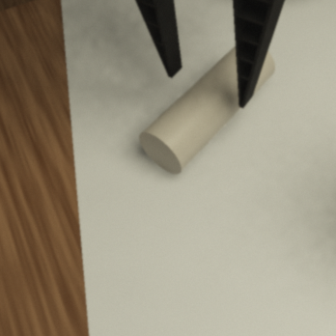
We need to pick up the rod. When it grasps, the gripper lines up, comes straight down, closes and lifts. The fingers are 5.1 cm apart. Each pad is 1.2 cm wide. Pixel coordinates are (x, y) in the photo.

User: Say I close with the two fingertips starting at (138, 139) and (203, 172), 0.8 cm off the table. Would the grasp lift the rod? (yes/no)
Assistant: yes
